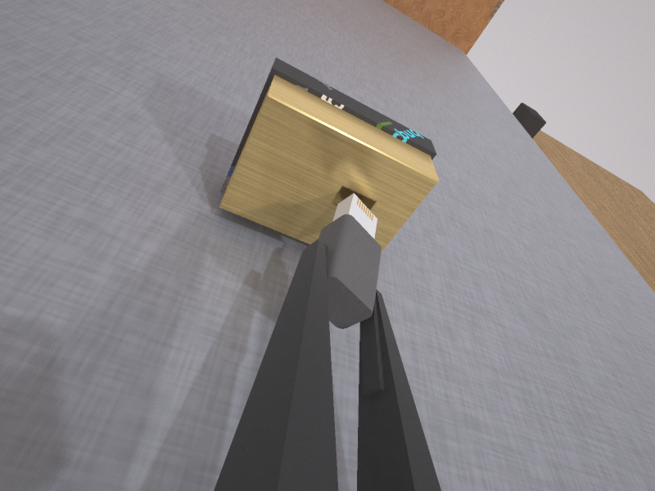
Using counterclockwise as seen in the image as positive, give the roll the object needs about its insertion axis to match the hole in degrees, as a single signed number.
20
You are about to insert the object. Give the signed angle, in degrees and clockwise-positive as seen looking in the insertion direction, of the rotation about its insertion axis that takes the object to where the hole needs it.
-20°
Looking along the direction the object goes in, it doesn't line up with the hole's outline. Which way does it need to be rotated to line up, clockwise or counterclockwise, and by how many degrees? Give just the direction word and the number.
counterclockwise 20
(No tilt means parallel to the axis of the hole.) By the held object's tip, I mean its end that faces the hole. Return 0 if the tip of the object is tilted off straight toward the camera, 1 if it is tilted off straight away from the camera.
1
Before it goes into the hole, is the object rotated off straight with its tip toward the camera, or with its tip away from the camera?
It's rotated with its tip away from the camera.
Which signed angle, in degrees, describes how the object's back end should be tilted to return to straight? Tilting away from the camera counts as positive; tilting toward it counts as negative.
+2°
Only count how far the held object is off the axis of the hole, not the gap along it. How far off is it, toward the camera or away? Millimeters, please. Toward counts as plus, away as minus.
-0.7 mm
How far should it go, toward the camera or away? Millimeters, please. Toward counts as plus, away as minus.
+0.7 mm
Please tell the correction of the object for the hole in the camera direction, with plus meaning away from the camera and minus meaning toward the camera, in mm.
-0.7 mm
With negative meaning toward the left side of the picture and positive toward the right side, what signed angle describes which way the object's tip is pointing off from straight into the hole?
+9°
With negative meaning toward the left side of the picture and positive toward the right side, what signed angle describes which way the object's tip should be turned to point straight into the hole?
-9°
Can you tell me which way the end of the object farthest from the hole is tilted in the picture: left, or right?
Left
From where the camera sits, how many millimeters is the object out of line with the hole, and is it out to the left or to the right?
1.2 mm, to the right
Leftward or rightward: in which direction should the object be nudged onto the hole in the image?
Leftward
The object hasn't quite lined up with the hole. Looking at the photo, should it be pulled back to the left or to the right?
It should be pulled back to the left.
